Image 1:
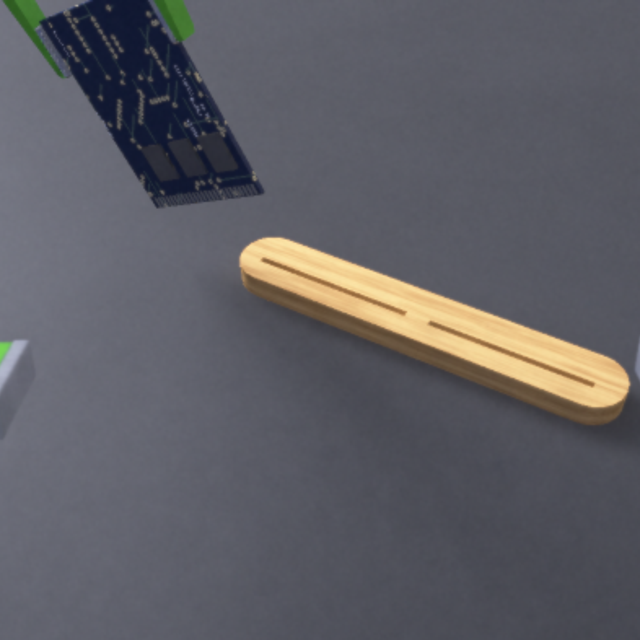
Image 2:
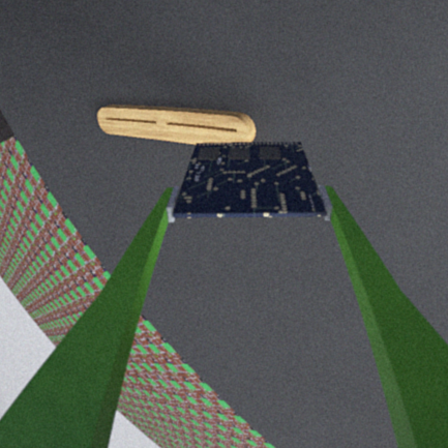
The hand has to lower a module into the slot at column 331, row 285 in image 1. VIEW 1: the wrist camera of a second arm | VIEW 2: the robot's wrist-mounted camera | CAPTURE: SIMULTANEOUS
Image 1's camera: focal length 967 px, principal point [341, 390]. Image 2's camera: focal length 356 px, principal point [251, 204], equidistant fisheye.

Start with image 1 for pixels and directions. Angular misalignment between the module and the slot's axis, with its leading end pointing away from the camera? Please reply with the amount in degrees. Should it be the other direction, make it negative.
-17

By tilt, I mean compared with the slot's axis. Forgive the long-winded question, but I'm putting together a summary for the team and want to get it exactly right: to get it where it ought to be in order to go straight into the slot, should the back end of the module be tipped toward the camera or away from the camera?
Toward

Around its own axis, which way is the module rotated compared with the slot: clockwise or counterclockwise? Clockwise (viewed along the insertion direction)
clockwise

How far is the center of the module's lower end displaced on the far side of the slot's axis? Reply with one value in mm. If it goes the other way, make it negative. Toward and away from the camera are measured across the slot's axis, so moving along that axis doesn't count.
24.9

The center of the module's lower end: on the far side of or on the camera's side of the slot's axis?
far side

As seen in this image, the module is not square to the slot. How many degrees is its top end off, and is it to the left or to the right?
22 degrees, to the left

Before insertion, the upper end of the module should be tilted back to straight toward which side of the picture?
Right
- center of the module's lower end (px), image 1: [207, 200]
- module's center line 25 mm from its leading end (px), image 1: [166, 131]
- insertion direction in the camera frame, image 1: [0.02, 0.65, 0.76]
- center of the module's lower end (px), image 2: [248, 143]
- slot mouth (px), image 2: [198, 126]
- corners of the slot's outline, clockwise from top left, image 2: [165, 121], [236, 128], [236, 132], [165, 124]
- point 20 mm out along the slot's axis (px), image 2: [178, 137]
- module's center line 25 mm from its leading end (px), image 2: [248, 163]
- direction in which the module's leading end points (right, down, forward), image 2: [-0.01, -0.51, 0.86]
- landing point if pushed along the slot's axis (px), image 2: [264, 131]
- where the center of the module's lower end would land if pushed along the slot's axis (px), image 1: [215, 245]

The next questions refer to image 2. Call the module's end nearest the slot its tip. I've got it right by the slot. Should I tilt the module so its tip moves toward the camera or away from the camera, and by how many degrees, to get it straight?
Tip toward the camera, 24°

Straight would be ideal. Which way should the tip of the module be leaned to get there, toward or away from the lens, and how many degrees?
Toward the lens, 24°
